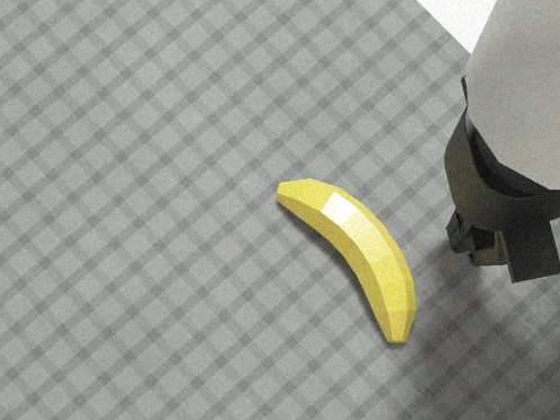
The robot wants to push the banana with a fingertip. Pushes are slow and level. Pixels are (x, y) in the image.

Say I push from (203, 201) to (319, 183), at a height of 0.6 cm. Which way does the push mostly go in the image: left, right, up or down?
right

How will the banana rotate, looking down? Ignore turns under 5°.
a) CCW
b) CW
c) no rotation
b
